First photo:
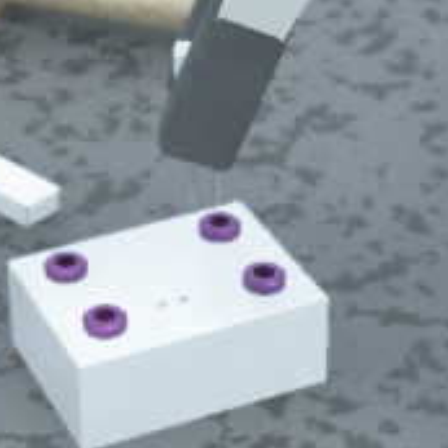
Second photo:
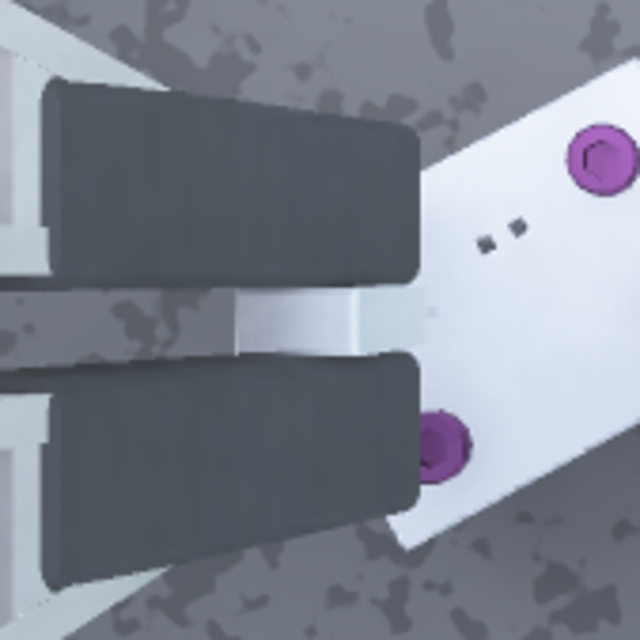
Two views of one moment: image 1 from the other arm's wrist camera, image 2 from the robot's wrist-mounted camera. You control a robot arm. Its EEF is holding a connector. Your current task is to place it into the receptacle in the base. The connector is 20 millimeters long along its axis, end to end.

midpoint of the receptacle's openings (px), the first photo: [172, 301]
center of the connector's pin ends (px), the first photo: [204, 202]
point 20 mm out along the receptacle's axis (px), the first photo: [169, 154]
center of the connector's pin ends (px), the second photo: [410, 312]
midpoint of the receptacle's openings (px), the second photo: [502, 236]
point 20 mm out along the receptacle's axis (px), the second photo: [423, 227]
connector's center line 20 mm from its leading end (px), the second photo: [297, 322]
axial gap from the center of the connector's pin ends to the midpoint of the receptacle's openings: 10.5 mm
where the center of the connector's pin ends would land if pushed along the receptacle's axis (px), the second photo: [452, 308]
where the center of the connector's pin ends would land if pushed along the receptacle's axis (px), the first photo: [204, 277]
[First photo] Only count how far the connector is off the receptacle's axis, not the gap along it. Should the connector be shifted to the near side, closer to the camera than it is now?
Yes
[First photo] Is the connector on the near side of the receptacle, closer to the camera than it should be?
No
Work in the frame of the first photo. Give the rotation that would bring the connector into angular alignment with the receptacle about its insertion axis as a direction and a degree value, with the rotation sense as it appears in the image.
anticlockwise 29 deg
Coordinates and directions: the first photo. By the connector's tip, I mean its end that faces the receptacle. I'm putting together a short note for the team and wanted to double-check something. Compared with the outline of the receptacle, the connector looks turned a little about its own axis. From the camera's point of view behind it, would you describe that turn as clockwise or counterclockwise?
Clockwise
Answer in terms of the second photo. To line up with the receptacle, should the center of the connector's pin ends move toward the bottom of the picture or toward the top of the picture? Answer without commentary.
up
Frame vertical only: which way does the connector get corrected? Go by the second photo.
Toward the top
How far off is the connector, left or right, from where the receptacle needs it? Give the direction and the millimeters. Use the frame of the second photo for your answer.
3.4 mm left
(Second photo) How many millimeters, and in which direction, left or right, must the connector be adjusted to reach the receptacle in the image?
3.4 mm, right
